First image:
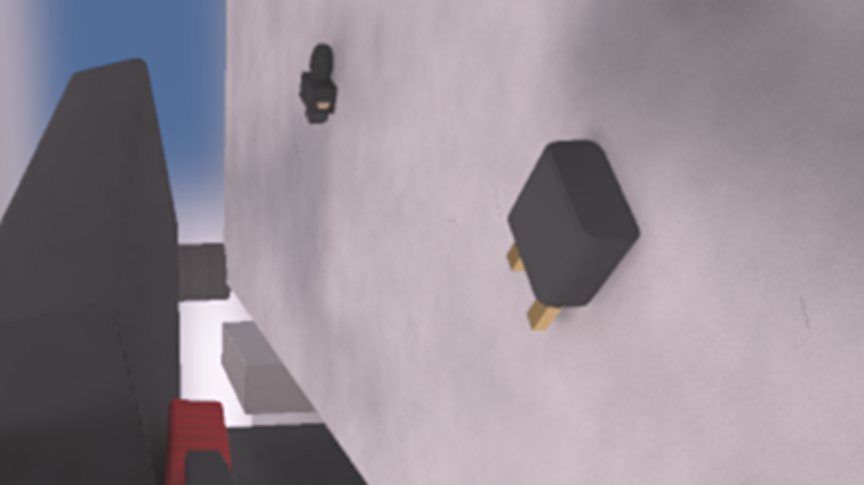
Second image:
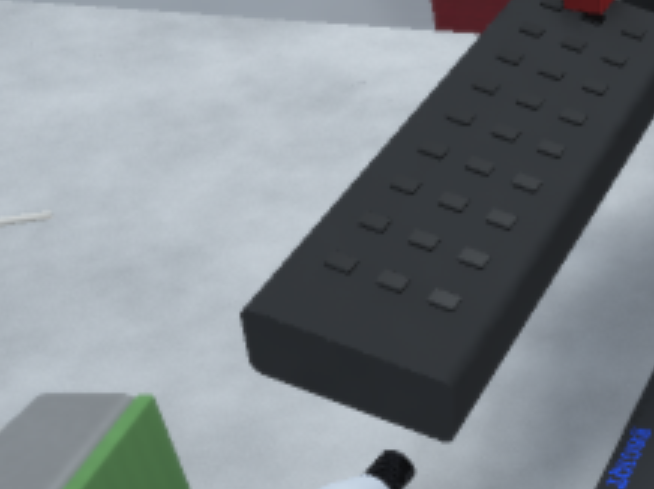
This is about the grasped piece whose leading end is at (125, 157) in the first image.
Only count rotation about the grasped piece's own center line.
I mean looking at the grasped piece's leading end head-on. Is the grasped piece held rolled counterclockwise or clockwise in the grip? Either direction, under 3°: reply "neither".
Clockwise

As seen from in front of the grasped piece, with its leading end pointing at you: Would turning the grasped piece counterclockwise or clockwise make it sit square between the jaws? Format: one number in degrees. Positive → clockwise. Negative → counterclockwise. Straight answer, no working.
-14

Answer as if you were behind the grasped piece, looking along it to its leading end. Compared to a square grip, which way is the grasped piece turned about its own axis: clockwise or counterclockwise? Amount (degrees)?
Counterclockwise, 14°
